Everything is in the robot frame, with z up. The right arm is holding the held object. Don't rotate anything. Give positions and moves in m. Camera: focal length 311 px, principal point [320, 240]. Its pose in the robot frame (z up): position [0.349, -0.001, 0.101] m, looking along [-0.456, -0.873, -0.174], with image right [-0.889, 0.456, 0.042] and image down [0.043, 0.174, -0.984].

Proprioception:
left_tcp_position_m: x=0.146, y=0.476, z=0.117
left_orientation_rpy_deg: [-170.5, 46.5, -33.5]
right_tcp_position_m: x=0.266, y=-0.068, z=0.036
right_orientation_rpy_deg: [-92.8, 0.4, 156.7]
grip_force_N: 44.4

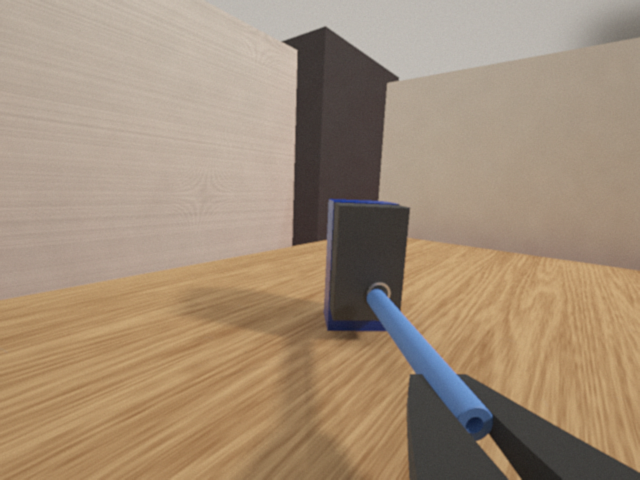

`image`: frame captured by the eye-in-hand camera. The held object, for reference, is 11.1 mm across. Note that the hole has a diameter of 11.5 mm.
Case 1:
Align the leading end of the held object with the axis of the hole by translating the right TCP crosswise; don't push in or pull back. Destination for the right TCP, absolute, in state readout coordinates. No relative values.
x=0.263, y=-0.067, z=0.037
